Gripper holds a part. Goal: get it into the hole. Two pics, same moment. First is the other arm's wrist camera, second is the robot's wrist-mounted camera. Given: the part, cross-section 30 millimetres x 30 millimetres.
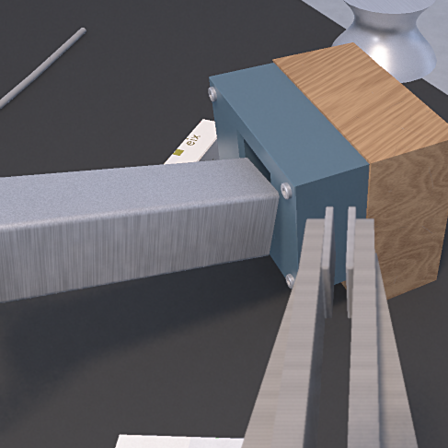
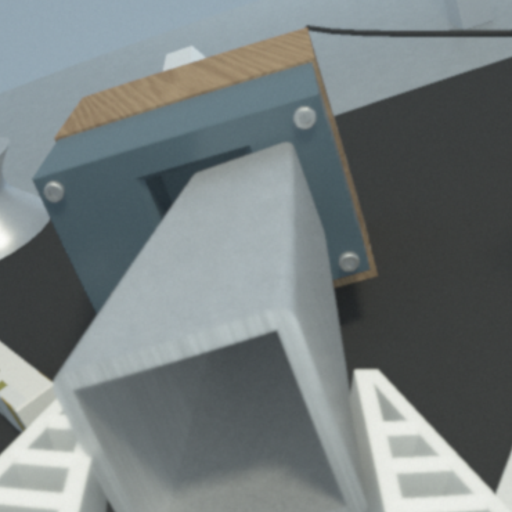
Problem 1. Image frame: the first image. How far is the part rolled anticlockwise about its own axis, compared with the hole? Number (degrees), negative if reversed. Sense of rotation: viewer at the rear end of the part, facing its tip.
3
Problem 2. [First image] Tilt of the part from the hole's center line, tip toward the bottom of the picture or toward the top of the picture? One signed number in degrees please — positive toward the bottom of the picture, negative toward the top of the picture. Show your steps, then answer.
Tip at (256, 206)
50 mm back along its center line: (131, 222)
If it were straight, that would be at (132, 245)
The difference has a component of 21.6 px toward the top of the picture
At about 2.77 px/mm, that's 21.6 / 2.77 = 7.8 mm
Its rear end leans asin(7.8 / 50) = 9° that way, so its tip points toward the bottom of the picture
Final answer: 9
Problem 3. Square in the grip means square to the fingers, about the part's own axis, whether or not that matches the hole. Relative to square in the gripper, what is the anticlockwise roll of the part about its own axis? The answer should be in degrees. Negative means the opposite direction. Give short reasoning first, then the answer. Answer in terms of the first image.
Across its tip, its midline runs from (252, 237) to (262, 174)
Square in the fingers, that would run from (246, 227) to (268, 183)
So it's rolled about 21° anticlockwise
Final answer: 21
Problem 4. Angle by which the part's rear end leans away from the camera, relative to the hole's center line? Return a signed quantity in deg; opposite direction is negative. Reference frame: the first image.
-11
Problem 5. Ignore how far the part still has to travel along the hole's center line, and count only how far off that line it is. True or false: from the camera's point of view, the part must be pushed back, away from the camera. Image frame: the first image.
True
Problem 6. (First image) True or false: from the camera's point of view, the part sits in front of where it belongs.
True
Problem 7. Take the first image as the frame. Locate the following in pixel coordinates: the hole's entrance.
(255, 184)
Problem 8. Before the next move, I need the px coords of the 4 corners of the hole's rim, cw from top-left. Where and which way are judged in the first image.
(238, 134), (268, 174), (272, 232), (244, 192)
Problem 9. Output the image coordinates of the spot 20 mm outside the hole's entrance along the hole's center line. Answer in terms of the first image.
(210, 197)
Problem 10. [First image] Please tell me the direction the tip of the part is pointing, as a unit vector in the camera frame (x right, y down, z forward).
[0.80, -0.16, 0.57]
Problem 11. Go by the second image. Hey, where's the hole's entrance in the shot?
(211, 214)
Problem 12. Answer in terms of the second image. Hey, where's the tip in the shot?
(258, 207)
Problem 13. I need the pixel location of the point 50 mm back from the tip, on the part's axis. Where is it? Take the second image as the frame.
(248, 260)
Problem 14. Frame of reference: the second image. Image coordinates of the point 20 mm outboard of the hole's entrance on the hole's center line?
(206, 248)
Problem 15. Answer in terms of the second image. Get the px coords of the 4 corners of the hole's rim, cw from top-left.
(143, 182), (245, 153), (277, 244), (180, 270)
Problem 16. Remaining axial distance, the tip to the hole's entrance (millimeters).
5.6 mm
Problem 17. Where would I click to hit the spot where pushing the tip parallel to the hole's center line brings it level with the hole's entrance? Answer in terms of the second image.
(258, 198)
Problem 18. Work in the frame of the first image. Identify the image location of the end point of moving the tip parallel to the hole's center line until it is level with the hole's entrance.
(269, 202)
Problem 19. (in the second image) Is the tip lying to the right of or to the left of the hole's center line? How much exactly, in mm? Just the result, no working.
Right, 13.2 mm
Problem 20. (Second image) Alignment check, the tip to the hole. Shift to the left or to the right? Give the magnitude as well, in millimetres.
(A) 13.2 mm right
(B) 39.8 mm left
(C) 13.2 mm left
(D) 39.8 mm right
C
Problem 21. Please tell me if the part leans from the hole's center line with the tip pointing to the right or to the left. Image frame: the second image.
Right
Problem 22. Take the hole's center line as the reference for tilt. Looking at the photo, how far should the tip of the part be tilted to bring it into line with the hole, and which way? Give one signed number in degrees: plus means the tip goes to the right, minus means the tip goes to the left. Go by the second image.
-3°
